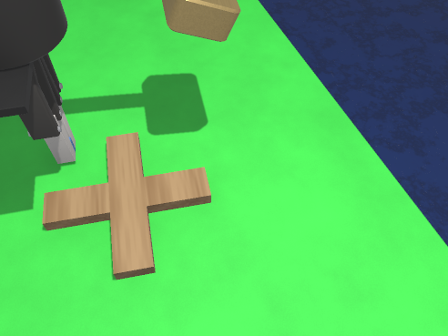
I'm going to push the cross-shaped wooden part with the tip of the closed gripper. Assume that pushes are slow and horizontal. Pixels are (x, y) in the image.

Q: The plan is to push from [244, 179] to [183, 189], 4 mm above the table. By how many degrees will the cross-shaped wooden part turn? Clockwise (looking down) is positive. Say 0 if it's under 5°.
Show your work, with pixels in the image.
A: In the image, it goes mostly left.
The center of mass is at [128, 197].
The push's line passes through the center of mass.
Pushing left, through the center of mass, slides it with almost no turn.
Answer: 0
